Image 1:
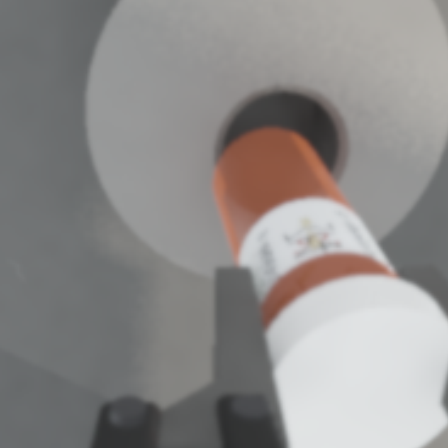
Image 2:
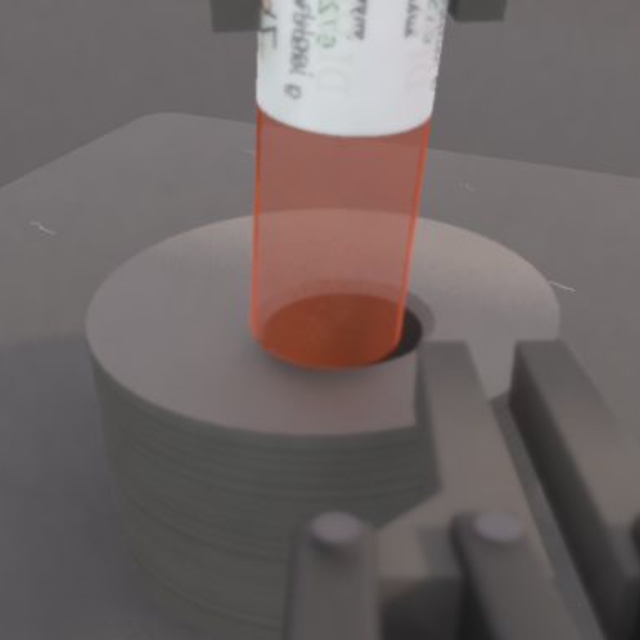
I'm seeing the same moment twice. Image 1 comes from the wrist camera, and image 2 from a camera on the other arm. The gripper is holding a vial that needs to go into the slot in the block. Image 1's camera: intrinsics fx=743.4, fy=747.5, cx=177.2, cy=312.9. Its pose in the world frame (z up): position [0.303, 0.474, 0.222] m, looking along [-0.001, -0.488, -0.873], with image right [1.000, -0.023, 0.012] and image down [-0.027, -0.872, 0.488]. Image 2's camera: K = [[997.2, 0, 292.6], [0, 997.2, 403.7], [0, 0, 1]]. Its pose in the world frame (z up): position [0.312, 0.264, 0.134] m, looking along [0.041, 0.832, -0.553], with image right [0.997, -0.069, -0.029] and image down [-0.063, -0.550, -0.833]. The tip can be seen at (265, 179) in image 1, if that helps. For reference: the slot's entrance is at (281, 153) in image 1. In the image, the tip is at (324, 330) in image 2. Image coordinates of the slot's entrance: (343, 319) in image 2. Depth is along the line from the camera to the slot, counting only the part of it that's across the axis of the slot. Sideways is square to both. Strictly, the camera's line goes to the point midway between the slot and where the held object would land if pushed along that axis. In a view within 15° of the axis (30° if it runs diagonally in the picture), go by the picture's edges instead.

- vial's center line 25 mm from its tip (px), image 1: (287, 225)
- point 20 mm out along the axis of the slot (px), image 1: (293, 181)
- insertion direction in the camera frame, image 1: [-0.01, -0.49, 0.87]
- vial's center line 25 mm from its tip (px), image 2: (336, 197)
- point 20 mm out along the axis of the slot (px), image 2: (343, 214)
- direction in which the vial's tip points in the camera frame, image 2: [-0.05, 0.79, 0.61]
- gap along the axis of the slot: 1 mm
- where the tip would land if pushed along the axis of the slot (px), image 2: (324, 337)
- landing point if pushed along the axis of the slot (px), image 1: (264, 177)
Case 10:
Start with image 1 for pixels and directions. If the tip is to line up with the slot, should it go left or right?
right
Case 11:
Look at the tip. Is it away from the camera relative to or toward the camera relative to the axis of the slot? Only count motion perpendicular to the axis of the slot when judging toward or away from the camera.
away
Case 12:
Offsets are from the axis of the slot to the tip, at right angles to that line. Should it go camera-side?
Yes.
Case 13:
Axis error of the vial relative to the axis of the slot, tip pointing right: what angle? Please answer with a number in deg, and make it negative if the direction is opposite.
-3
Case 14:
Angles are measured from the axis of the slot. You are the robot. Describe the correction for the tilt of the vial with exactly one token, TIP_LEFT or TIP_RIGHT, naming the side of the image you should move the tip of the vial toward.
TIP_RIGHT
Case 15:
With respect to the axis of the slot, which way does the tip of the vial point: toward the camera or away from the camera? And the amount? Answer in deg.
toward, 5 degrees
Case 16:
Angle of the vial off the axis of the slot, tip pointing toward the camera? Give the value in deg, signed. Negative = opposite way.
5
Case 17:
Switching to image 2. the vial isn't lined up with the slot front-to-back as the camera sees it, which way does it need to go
back, away from the camera
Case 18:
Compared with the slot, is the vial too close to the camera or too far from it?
Too close
